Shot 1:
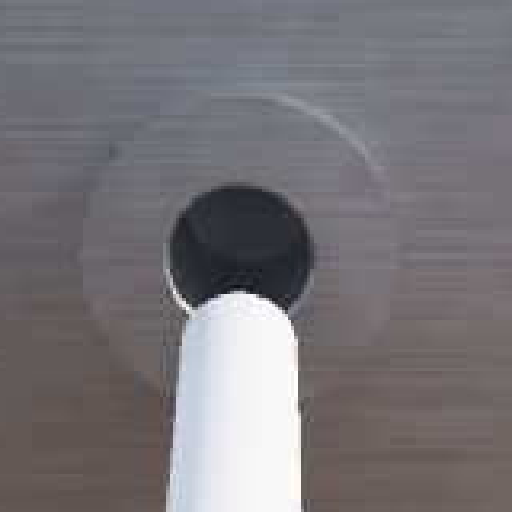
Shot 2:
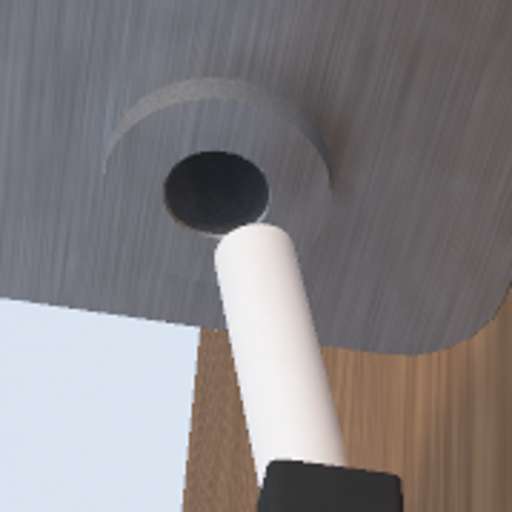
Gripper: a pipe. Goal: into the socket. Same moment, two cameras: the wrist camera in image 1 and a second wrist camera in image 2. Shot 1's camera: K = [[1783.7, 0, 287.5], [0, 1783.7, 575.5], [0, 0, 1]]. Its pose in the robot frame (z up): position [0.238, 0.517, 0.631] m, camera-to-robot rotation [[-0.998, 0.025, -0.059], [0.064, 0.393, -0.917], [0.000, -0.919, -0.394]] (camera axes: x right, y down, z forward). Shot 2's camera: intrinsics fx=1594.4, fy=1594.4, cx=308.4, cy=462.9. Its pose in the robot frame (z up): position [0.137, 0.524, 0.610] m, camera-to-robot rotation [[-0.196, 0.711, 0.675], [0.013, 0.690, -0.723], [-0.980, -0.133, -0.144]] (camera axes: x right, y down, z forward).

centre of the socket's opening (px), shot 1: (240, 259)
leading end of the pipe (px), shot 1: (239, 345)
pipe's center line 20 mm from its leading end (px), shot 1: (235, 483)
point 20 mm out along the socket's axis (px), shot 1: (232, 329)
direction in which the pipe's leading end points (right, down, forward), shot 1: [-0.01, -0.55, 0.84]
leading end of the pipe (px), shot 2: (254, 255)
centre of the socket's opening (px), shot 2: (217, 195)
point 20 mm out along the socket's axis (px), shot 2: (209, 321)
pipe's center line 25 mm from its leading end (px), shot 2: (294, 431)
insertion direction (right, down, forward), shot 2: [0.00, -0.73, 0.68]
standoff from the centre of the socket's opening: 9 mm
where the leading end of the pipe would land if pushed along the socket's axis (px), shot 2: (256, 201)
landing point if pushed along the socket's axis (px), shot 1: (241, 313)
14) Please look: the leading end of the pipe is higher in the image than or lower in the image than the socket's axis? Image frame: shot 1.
lower
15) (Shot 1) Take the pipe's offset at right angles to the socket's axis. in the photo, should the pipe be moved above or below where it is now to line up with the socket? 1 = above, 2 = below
1
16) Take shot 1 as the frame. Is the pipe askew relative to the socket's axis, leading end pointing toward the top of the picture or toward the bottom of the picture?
up
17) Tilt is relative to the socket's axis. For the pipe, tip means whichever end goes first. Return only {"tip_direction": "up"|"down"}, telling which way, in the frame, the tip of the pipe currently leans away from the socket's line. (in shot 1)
{"tip_direction": "up"}
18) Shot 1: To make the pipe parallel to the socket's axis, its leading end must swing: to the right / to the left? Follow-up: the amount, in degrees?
right, 1 degree
